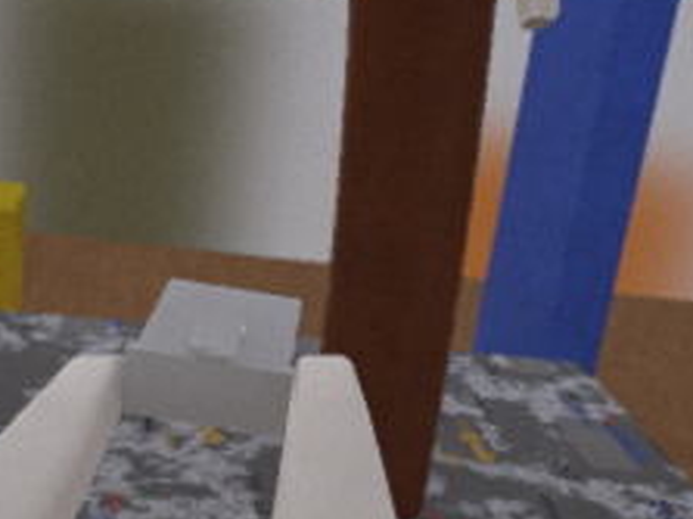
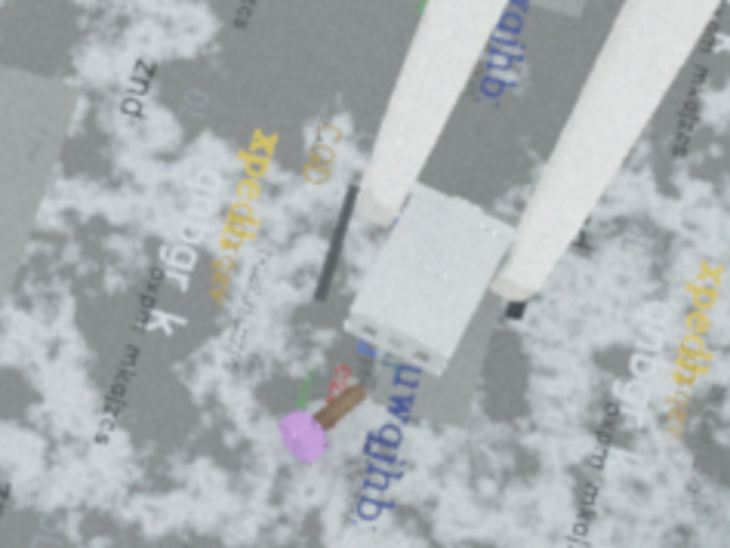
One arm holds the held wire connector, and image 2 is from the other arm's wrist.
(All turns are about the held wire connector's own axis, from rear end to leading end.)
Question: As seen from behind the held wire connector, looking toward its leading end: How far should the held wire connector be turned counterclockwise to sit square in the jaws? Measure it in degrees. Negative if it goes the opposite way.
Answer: 9.6

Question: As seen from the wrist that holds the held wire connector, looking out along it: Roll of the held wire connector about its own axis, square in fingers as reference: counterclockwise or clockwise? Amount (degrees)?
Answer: clockwise, 9.6°

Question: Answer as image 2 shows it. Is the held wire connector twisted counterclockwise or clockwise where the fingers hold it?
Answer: counterclockwise
